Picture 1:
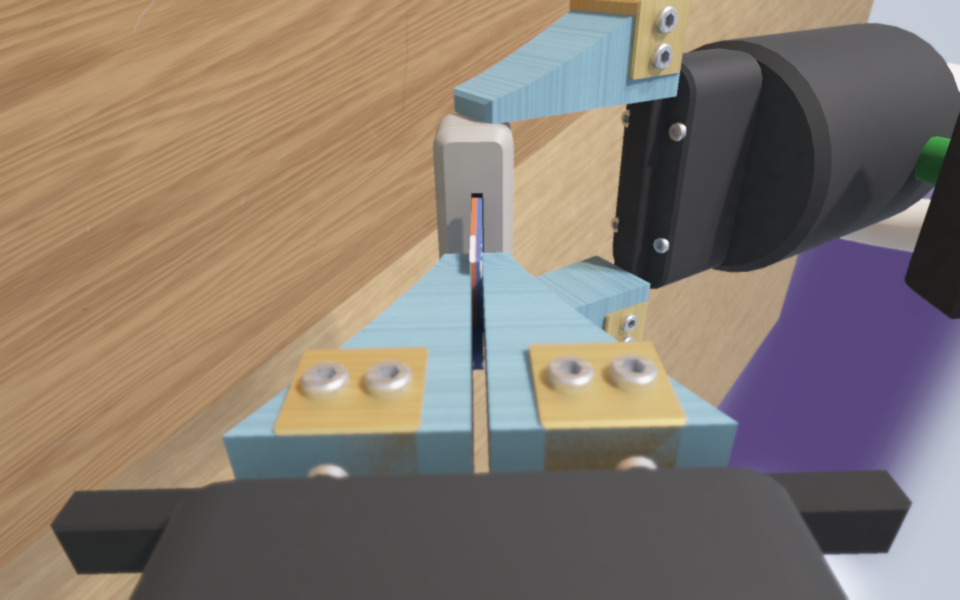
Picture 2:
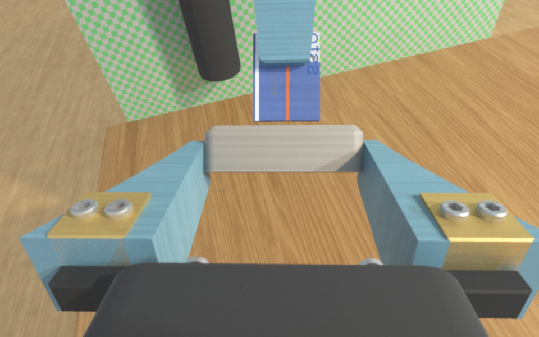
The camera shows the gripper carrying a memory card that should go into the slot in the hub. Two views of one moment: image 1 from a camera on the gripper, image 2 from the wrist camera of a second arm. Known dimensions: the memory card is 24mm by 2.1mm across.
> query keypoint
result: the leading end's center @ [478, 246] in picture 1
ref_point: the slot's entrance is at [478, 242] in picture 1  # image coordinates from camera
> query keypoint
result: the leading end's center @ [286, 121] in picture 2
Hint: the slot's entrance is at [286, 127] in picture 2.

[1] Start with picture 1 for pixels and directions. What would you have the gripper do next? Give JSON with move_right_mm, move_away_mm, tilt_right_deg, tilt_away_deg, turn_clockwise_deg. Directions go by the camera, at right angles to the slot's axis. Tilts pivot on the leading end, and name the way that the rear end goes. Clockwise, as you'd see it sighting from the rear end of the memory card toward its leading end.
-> {"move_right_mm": 0.0, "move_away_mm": 0.1, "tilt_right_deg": 0, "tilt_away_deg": 0, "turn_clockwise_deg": 0}

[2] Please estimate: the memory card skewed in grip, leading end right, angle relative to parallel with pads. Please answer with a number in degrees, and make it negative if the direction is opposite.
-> 1
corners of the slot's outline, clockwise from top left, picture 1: [471, 193], [483, 192], [484, 288], [473, 288]
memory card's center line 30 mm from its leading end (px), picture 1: [477, 313]
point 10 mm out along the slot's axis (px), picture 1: [477, 261]
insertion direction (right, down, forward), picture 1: [0.01, -0.50, 0.87]
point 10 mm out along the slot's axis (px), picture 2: [285, 100]
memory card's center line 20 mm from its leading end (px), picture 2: [286, 66]
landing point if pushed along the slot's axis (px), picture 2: [286, 127]
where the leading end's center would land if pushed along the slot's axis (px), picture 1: [478, 242]

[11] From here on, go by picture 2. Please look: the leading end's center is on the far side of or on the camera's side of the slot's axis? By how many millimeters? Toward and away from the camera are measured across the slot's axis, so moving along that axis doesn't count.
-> 0.0 mm
